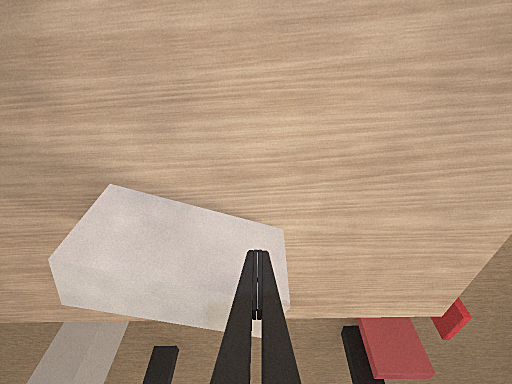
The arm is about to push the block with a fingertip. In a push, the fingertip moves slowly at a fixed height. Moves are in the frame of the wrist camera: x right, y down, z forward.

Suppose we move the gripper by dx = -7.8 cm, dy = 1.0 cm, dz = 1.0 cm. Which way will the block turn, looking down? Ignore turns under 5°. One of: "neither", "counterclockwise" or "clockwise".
counterclockwise

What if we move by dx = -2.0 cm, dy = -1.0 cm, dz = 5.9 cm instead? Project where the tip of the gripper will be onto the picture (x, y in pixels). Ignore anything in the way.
(230, 221)

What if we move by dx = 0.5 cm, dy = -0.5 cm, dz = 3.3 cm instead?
(264, 233)

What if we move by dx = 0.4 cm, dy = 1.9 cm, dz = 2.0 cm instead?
(264, 279)

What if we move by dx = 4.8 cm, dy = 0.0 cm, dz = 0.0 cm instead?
(353, 255)
